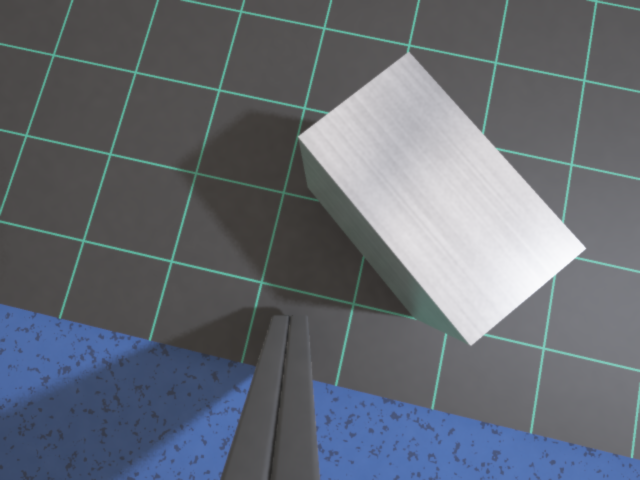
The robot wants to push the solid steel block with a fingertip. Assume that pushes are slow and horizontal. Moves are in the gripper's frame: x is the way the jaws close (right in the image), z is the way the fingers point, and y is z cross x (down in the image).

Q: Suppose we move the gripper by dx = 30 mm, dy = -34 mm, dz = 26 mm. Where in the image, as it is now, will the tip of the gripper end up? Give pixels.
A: (387, 184)

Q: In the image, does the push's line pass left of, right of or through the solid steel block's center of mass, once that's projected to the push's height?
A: Left of it

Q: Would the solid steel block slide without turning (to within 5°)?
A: No.
